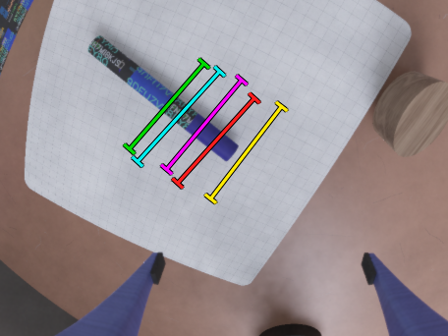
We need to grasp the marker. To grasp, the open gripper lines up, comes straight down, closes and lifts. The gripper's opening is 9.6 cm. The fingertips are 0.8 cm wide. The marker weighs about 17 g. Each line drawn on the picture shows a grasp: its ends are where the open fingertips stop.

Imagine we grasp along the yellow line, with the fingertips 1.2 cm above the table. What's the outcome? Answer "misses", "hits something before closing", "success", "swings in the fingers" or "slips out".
misses
